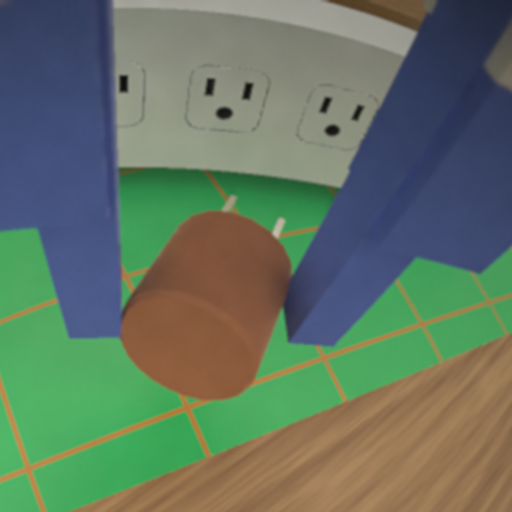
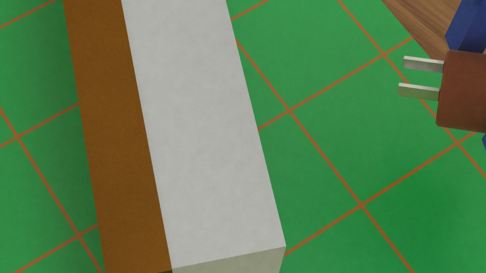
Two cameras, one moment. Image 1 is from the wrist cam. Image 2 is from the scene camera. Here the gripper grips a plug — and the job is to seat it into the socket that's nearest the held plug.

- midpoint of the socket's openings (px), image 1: (226, 100)
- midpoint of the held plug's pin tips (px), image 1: (248, 230)
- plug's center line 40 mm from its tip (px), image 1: (193, 335)
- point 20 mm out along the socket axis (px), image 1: (234, 132)
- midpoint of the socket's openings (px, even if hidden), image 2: (237, 106)
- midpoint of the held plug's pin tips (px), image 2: (400, 82)
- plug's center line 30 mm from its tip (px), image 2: (477, 92)
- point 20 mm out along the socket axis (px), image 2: (287, 97)
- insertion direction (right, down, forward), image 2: [-0.98, 0.18, -0.12]
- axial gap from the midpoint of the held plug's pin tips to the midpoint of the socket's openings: 65.0 mm
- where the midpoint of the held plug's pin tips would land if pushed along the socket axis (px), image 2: (238, 110)
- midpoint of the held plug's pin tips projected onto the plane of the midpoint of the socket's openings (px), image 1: (219, 97)

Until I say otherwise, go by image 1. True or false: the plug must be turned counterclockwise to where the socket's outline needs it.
True

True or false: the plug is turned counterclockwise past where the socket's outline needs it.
False

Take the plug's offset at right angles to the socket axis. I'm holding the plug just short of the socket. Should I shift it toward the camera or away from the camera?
I should shift it away from the camera.

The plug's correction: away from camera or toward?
Away from the camera.

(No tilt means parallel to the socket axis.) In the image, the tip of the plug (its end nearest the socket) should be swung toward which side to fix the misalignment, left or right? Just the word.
left

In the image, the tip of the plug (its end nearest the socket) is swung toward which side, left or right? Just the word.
right

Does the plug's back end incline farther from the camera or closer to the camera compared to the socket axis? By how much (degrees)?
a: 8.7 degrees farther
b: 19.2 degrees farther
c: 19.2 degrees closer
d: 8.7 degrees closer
c

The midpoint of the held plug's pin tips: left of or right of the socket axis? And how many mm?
left, 2.0 mm

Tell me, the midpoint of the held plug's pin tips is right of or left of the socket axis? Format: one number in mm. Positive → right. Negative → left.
-2.0
